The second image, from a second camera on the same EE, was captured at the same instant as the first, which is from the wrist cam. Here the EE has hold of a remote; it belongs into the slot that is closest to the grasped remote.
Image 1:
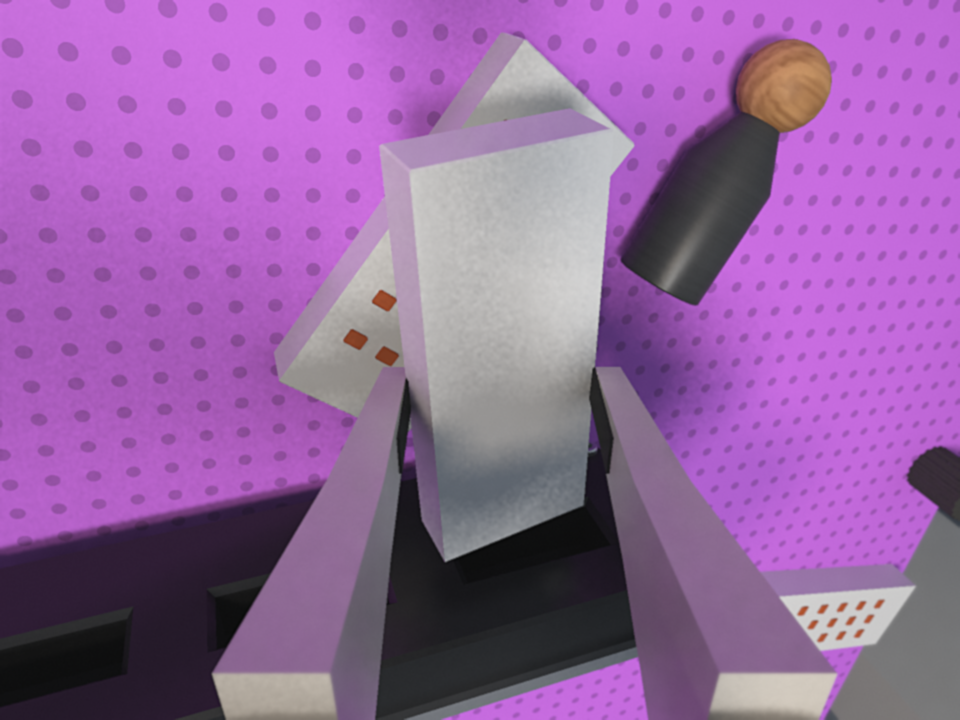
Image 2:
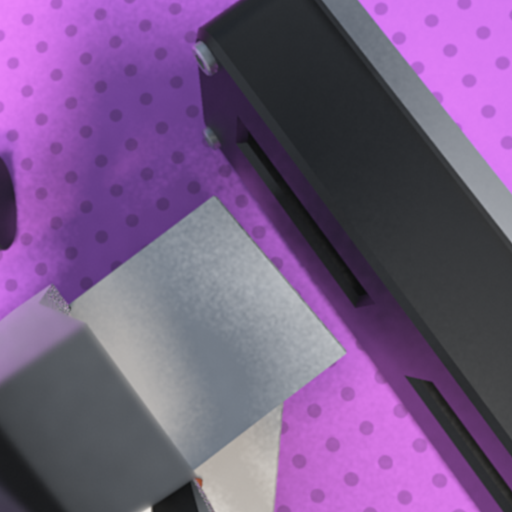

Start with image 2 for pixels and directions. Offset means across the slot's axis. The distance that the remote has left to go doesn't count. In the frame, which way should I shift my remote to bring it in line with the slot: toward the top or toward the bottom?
top
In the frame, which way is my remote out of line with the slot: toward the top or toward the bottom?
bottom
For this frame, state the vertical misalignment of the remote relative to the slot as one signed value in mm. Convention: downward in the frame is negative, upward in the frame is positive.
-7.7 mm
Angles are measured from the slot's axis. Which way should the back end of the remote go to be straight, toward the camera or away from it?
Away from the camera, by 4.6°.
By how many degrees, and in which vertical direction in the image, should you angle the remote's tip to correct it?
3.0° down
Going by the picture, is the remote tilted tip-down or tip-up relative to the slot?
tip-up
